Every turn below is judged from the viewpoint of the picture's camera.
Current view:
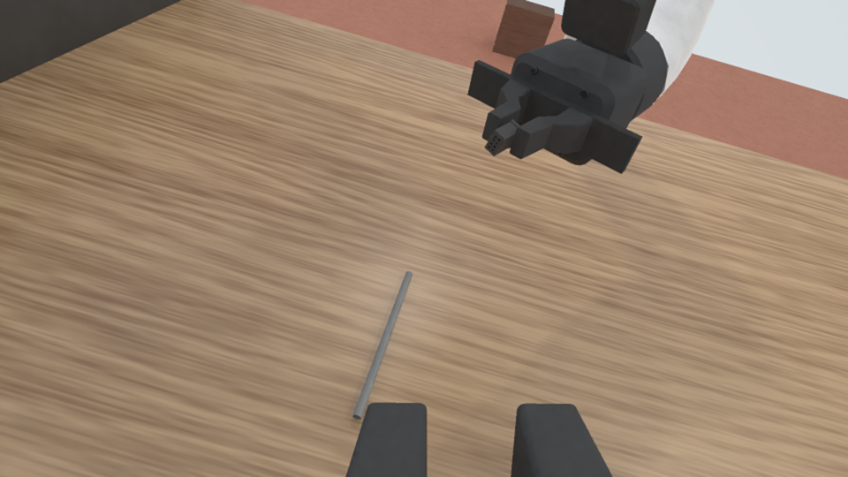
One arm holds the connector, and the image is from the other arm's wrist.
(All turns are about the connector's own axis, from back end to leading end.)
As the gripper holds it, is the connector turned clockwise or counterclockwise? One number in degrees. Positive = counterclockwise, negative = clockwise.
-16
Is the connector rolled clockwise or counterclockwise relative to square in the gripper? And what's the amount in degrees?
16° clockwise
